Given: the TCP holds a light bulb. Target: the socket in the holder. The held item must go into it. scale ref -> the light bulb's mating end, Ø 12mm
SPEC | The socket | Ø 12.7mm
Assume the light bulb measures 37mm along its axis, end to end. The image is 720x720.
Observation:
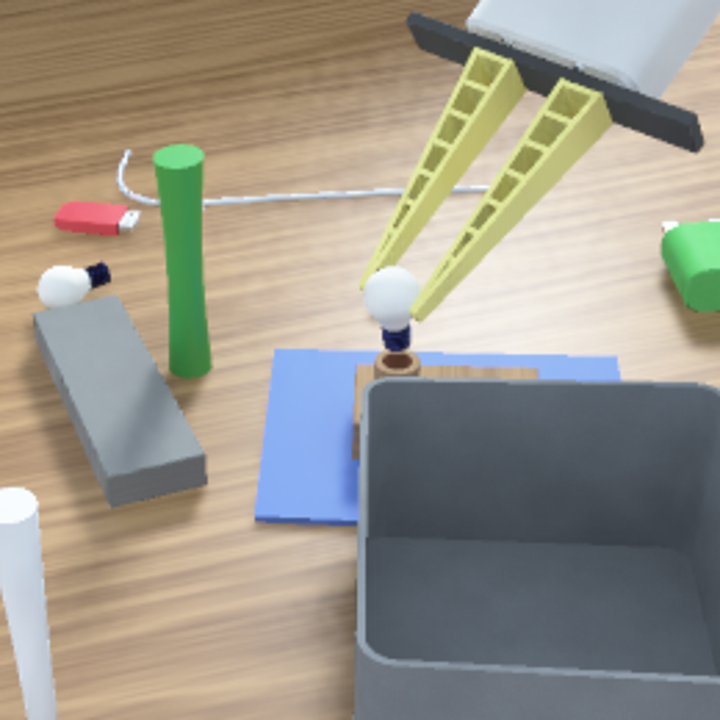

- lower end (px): [397, 343]
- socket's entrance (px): [397, 361]
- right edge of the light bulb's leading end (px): [411, 342]
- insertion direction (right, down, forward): [0.10, 0.80, 0.60]
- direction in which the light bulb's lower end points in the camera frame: [0.23, 0.71, 0.66]
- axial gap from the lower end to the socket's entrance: 9 mm
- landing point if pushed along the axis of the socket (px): [396, 360]

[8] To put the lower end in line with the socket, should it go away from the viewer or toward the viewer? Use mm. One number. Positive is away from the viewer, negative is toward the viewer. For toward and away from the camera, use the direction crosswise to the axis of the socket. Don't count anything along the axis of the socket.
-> 0

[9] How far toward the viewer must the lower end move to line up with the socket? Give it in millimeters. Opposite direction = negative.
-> 0

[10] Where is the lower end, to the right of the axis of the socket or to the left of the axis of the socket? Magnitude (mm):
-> 0 mm

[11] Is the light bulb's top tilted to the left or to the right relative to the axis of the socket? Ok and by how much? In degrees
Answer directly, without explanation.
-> 6° left

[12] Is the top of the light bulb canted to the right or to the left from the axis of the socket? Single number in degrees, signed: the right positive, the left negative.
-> -6

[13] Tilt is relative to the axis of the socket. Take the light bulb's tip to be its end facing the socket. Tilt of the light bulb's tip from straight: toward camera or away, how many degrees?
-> Away, 8°

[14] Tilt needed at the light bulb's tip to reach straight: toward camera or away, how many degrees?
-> Toward, 8°
